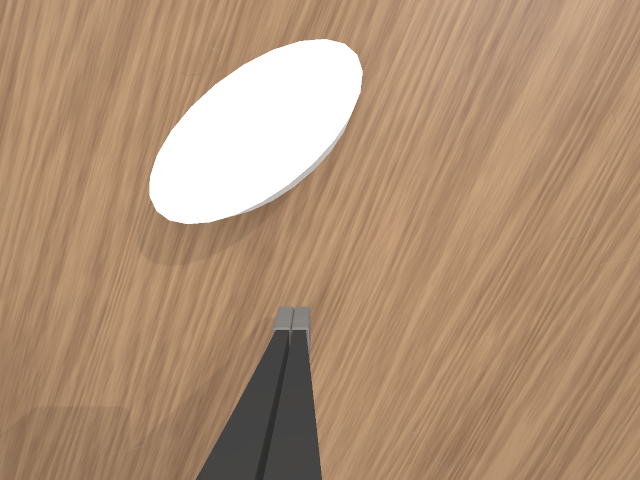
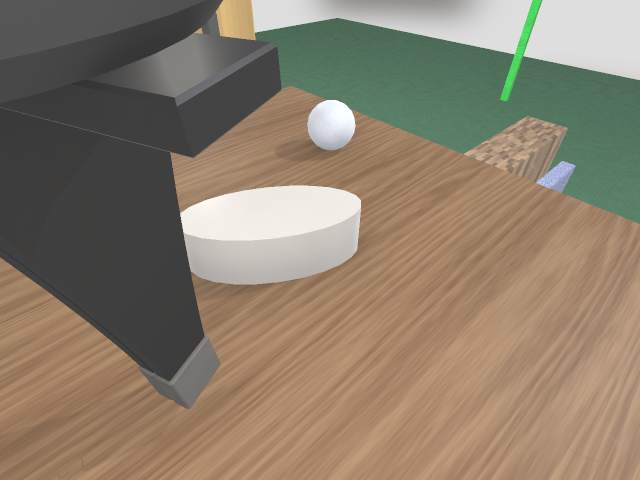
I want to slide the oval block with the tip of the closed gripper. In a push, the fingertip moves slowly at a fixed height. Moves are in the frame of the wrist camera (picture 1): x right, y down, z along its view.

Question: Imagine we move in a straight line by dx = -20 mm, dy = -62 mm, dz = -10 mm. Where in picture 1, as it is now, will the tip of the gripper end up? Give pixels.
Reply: (244, 183)

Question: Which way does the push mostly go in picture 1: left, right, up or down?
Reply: up

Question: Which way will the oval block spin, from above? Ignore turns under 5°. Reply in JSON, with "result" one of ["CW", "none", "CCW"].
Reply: {"result": "CW"}
